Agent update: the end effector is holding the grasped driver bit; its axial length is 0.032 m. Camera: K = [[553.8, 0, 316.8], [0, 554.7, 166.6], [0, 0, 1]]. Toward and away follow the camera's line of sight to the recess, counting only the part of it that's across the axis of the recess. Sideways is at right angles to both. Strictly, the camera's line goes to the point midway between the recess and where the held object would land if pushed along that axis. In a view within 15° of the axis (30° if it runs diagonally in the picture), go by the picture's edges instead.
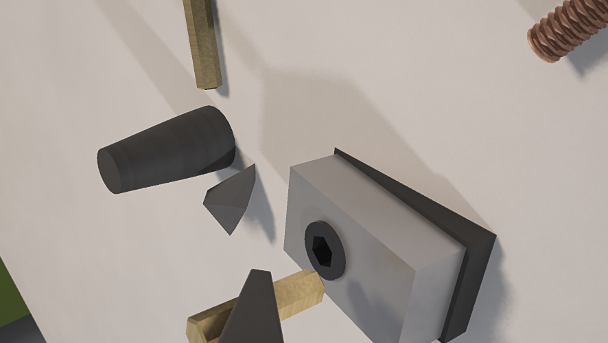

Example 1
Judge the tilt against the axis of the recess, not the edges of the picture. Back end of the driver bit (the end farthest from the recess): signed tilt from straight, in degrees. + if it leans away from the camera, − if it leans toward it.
-6°
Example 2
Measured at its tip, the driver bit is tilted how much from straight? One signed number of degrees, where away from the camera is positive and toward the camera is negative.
+6°
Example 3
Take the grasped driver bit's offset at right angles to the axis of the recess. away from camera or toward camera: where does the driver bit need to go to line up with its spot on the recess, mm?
away from camera, 6.4 mm
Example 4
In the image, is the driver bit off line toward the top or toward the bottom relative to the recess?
Toward the bottom
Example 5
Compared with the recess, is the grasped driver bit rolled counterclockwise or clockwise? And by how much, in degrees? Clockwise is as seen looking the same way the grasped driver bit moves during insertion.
3° clockwise
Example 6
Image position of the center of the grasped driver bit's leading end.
(314, 284)
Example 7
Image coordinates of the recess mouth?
(321, 251)
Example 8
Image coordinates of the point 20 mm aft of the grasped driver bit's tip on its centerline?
(244, 315)
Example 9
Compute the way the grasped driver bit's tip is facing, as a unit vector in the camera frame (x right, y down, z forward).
[0.75, -0.20, 0.63]
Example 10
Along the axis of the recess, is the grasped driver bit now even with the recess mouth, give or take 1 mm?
No
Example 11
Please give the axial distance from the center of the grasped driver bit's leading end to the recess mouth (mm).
8.9
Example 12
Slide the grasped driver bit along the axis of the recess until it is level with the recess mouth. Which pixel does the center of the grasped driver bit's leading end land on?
(344, 272)
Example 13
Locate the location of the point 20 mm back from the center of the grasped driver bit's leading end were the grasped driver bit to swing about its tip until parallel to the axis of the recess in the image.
(240, 316)
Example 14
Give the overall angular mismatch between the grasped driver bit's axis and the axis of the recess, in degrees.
6
